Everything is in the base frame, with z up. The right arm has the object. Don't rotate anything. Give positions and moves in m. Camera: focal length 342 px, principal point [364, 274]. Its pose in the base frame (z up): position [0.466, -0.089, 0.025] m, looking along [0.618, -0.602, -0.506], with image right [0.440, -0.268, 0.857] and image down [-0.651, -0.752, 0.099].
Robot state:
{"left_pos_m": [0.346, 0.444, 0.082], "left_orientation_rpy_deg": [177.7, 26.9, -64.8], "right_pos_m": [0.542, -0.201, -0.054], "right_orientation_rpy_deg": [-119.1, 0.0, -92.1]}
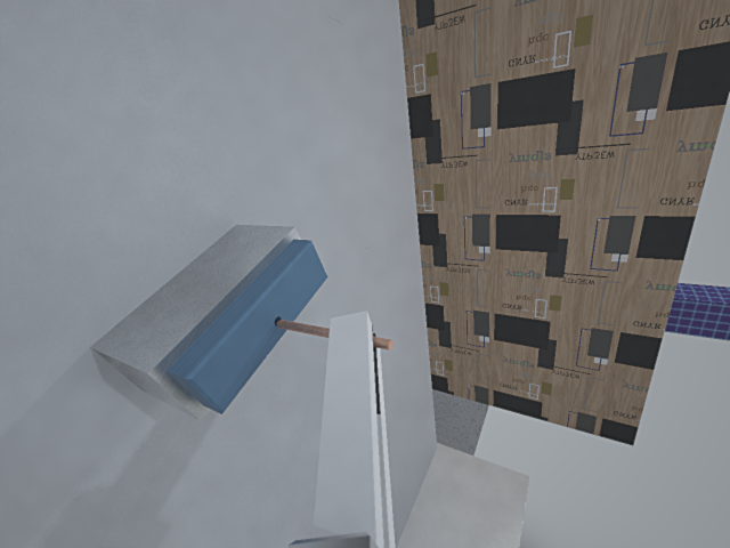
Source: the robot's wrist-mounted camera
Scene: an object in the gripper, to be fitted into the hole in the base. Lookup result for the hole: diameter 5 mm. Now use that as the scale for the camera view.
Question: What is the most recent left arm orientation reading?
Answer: [177.7, 26.9, -64.8]
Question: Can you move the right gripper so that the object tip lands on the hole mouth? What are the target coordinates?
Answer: [0.543, -0.201, -0.054]
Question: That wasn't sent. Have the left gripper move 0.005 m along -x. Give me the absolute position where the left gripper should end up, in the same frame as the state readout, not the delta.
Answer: [0.341, 0.444, 0.082]
